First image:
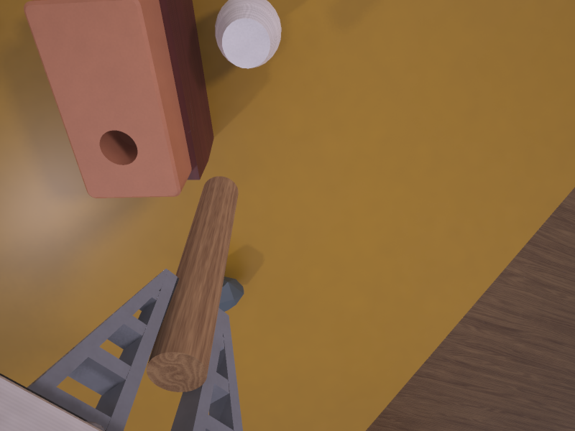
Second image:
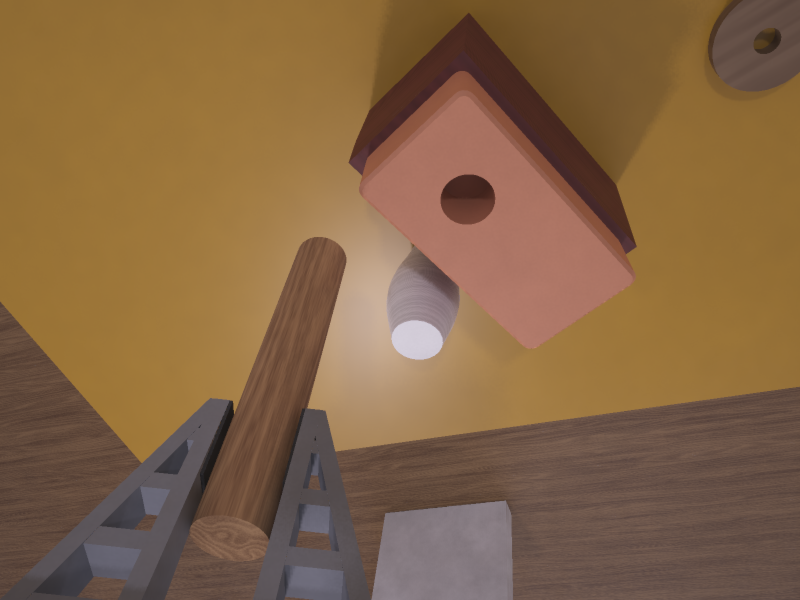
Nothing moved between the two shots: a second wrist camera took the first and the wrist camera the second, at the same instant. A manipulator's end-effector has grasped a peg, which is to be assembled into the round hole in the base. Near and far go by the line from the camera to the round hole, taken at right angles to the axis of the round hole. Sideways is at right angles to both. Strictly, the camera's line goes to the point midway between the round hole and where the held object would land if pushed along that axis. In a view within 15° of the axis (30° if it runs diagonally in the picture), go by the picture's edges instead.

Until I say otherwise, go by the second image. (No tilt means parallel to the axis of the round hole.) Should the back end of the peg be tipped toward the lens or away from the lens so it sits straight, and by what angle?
Toward the lens, 4.1°

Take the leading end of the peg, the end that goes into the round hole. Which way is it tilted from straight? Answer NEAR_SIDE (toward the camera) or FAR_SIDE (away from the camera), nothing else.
NEAR_SIDE

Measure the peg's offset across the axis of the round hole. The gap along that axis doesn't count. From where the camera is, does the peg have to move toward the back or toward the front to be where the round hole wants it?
front

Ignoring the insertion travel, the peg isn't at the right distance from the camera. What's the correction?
Bring it closer to the camera.

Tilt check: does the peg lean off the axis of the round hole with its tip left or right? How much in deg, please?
1.0° right

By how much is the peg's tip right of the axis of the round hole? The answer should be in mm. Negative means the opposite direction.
-39

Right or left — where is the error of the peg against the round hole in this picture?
Left

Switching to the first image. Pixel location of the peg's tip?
(220, 191)

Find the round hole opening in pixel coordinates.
(118, 148)

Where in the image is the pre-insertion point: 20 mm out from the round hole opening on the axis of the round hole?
(98, 171)

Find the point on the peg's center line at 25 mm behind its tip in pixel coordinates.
(212, 224)

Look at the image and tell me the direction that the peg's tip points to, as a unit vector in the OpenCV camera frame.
[-0.01, -0.52, 0.85]

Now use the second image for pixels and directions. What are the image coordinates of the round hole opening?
(467, 200)

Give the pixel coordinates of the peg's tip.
(322, 257)

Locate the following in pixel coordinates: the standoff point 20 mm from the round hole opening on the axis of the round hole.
(470, 232)

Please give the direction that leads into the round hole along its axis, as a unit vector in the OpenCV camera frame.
[0.06, -0.55, 0.83]

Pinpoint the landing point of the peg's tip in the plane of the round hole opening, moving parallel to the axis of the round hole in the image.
(325, 246)

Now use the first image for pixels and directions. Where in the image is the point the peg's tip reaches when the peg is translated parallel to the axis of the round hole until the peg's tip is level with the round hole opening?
(223, 183)
